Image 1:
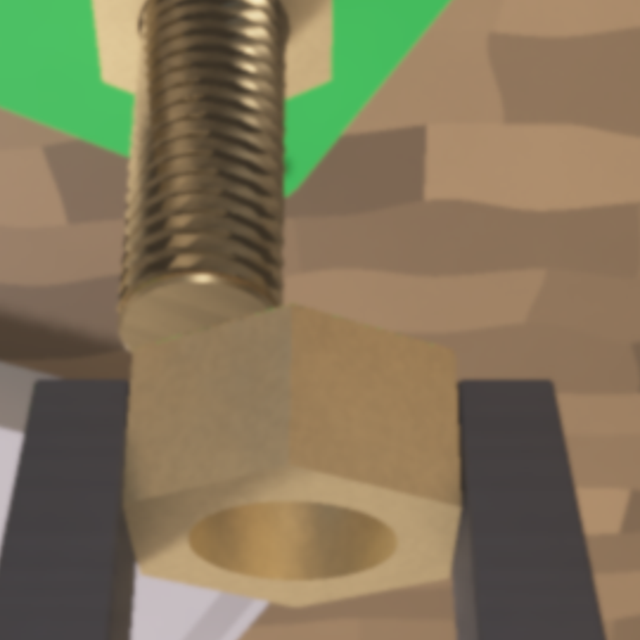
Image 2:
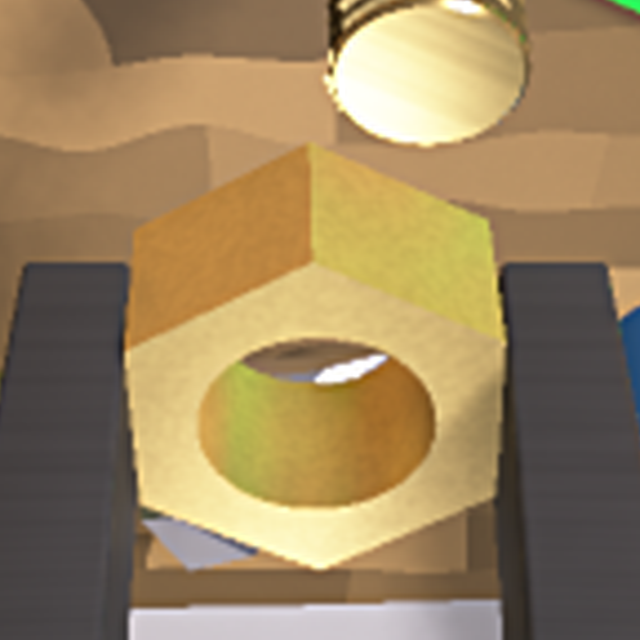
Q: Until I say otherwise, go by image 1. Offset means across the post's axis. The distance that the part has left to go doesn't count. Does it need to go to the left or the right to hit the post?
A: left

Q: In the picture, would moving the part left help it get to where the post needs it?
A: Yes

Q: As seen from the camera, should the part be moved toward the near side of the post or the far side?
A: far

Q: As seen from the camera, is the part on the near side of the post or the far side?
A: near

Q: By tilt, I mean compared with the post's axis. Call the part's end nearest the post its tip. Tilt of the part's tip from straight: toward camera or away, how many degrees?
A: Toward, 10°

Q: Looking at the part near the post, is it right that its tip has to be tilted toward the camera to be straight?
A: No
